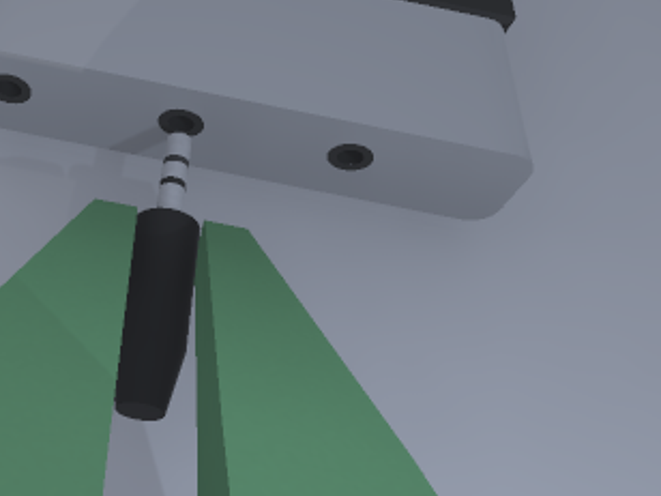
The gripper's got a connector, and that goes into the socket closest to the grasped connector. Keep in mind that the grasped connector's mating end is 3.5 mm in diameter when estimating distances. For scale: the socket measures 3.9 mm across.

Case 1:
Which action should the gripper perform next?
It's lined up and straight, so slide it straight in.
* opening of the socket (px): (180, 123)
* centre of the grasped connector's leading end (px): (179, 136)
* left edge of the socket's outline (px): (167, 121)
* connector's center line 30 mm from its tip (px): (148, 349)
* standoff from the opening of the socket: 2 mm
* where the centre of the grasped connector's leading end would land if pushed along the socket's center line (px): (181, 123)
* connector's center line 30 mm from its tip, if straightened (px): (148, 349)
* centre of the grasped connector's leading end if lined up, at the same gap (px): (178, 136)
